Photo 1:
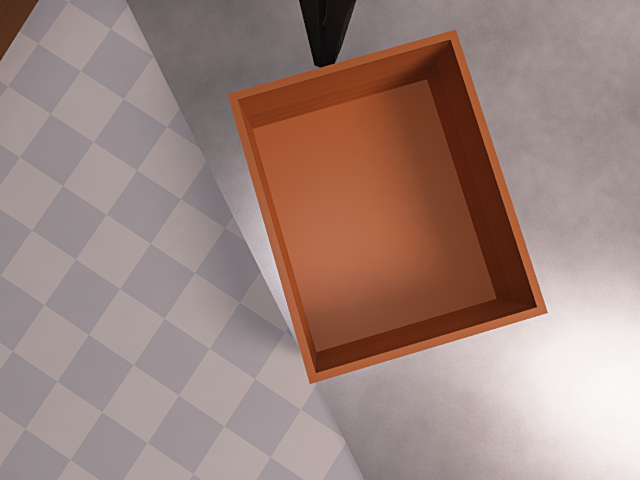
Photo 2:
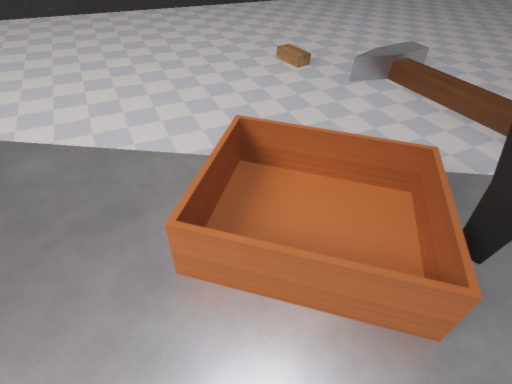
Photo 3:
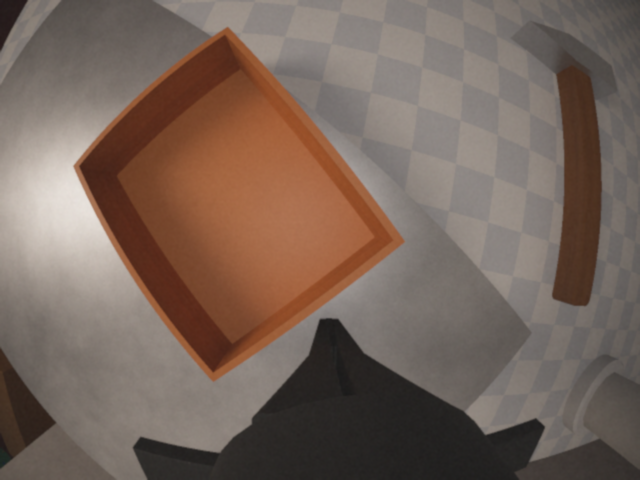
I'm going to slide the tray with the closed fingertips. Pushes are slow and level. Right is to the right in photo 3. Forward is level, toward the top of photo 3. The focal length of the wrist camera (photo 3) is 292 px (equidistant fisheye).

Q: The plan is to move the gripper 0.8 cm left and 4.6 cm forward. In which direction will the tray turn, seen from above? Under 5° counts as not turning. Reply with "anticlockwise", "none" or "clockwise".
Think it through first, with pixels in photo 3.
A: The push goes from (328, 330) to (315, 252).
In photo 3, it goes mostly up.
The center of mass is at (224, 199).
The push's line passes right of the center of mass.
Pushing up, right of the center of mass, turns it counterclockwise.
Answer: anticlockwise

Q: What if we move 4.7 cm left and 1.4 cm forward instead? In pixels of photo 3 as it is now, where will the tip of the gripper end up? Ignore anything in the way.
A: (247, 307)

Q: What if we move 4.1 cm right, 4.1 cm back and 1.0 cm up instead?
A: (397, 395)

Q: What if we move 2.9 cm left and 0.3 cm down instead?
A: (278, 329)
